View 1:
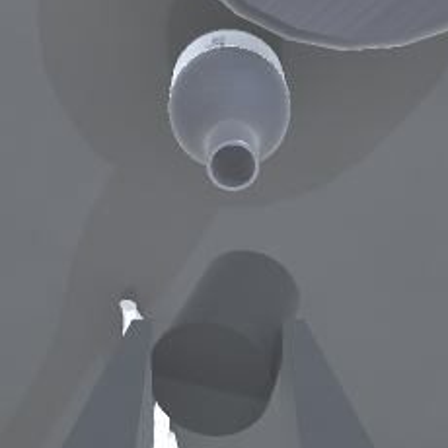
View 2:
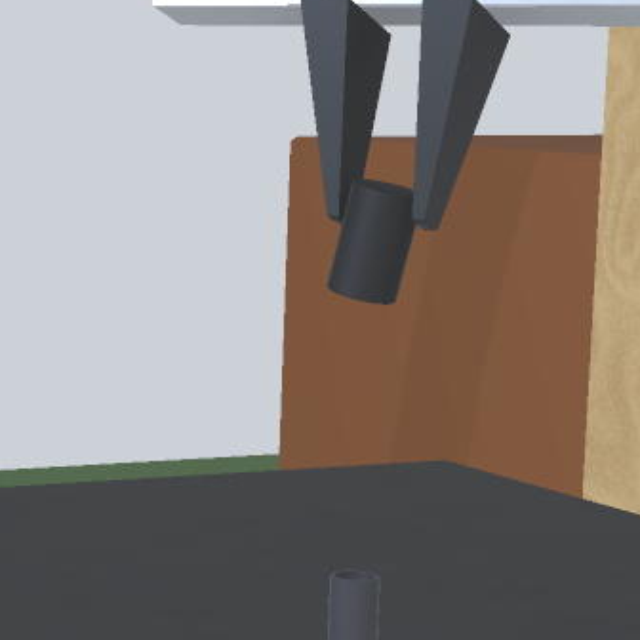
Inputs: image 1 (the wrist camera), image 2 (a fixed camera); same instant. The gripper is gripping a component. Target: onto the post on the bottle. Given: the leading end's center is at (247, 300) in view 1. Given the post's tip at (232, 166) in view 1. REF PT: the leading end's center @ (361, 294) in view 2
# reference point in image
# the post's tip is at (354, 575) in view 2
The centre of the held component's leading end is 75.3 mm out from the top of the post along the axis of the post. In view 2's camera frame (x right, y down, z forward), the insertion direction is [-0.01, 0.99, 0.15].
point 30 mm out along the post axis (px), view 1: (235, 211)
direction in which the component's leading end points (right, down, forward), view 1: [0.22, -0.33, 0.92]
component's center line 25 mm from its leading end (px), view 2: (384, 201)
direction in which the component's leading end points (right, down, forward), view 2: [-0.18, 0.94, 0.29]
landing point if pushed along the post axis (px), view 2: (349, 576)
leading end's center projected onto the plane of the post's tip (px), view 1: (236, 158)
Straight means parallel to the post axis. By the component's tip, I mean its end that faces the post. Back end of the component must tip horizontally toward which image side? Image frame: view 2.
Left
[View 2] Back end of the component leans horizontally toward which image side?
Right
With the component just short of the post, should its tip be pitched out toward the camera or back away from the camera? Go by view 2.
Out toward the camera
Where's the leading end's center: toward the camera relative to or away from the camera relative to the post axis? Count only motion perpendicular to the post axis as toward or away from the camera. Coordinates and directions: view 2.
toward
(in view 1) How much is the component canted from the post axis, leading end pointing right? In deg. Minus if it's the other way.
13
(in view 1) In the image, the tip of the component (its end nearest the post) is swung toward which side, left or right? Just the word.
right
